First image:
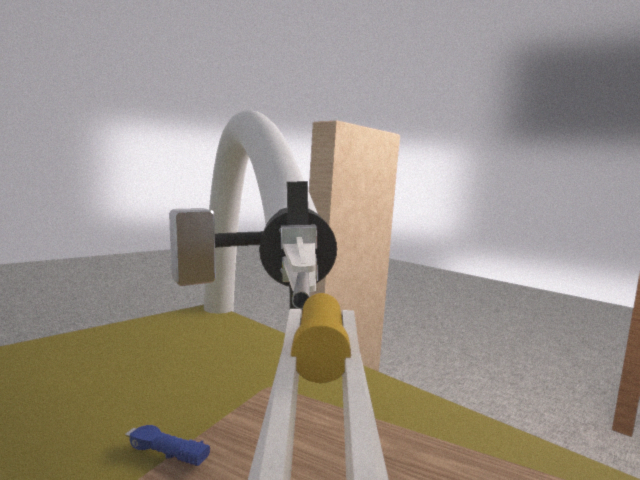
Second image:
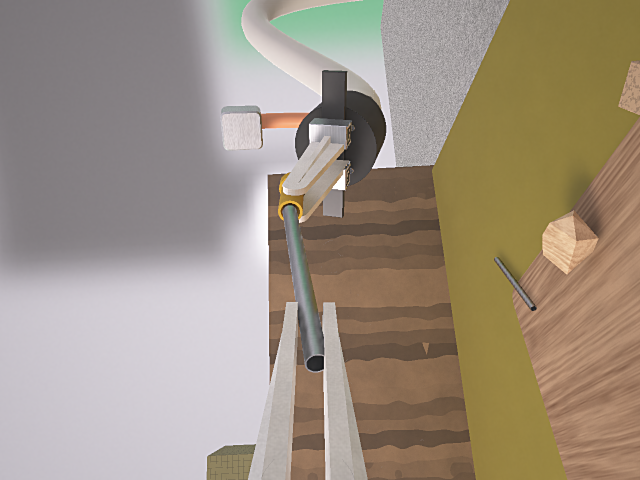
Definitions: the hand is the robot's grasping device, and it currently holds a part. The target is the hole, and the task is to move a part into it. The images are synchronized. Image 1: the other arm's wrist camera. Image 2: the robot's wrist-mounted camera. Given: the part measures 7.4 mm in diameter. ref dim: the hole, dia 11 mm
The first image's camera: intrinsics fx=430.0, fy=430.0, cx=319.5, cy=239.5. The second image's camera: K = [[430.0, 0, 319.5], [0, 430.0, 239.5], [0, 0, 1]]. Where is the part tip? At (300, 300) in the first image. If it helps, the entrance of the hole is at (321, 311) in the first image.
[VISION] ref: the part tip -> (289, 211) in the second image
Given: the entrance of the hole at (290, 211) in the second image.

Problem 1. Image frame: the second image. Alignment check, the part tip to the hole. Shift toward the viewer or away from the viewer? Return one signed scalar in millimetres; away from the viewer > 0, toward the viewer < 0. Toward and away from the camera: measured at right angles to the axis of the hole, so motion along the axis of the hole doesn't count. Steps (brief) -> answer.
The second image: tip at (289, 211), hole at (290, 211)
The first image: tip at (300, 300), hole at (321, 311)
Let g be the gap along the axis, d the offset away from the second image's camera, and s the offset to the right in the second image
s ≈ -0.4 mm
In the second image it looks 0.0 mm out along the axis: 0.46 g + 0.89 d = 0.0
In the first image it looks -8.6 mm across the axis (right is positive): 0.99 d + 0.14 s = -8.6
Solving: g = 16.7 mm, d = -8.6 mm
Answer: 8.6

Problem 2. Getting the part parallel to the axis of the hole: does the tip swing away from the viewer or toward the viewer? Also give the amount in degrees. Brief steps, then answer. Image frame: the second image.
If it were straight, the part would be seen about 27° from end-on
It's seen about 25° from end-on
Its back end leans 27 - 25 = 2° toward the viewer, so its tip points away from the viewer
Answer: Toward, 2 degrees

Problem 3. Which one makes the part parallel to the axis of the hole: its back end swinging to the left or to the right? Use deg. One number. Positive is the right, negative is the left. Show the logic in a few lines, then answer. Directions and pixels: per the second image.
Tip at (289, 211)
50 mm back along its center line: (298, 261)
If it were straight, that would be at (283, 265)
The difference has a component of 14.2 px to the right
At about 2.38 px/mm, that's 14.2 / 2.38 = 6.0 mm
Its back end leans asin(6.0 / 50) = 7° that way, so its tip points to the left
Answer: -7

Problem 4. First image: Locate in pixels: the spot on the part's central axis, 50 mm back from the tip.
(302, 284)

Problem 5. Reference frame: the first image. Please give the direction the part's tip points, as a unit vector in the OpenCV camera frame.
[0.03, 0.02, -1.00]

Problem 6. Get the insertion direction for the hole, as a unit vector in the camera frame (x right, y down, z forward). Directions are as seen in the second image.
[-0.01, -0.51, 0.86]

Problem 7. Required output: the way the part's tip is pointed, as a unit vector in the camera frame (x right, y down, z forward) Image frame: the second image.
[-0.14, -0.47, 0.87]

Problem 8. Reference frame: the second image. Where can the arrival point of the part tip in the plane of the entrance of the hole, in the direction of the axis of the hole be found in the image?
(291, 197)

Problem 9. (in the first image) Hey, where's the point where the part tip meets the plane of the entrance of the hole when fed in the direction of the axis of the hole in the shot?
(298, 313)

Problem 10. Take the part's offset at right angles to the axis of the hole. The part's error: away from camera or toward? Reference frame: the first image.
Away from the camera.

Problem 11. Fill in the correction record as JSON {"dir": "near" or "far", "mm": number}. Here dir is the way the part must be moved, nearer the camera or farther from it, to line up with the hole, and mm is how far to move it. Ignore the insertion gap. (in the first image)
{"dir": "near", "mm": 1.6}
